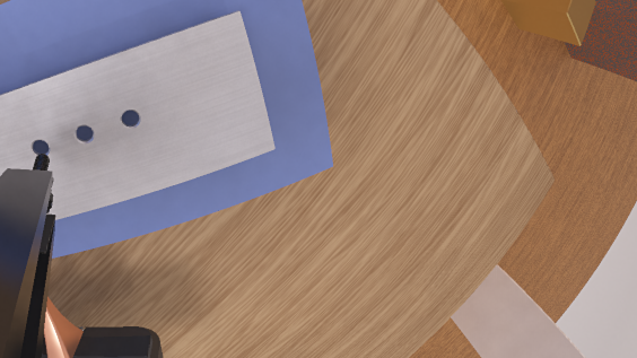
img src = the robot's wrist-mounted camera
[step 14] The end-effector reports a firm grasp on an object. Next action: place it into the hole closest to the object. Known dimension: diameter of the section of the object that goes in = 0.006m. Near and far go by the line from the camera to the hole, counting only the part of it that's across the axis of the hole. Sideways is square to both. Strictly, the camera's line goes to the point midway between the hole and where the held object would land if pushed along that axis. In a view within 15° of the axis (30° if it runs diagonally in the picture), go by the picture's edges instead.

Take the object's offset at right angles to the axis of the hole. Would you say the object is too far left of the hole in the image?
No
